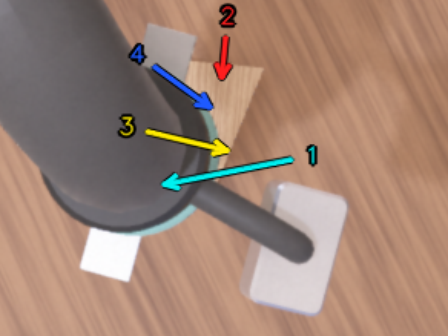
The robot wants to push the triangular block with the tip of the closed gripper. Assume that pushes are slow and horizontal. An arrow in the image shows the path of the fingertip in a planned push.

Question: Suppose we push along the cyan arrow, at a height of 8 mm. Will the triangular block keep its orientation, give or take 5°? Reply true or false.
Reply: false
